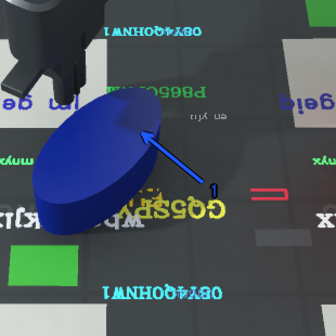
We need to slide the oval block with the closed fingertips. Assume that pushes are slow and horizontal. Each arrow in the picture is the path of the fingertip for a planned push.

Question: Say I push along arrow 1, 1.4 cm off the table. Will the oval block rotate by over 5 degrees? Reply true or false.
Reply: true

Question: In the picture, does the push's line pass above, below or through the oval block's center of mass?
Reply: Above it

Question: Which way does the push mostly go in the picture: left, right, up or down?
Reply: left

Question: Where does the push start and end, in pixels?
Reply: From [201, 181] to [142, 133]
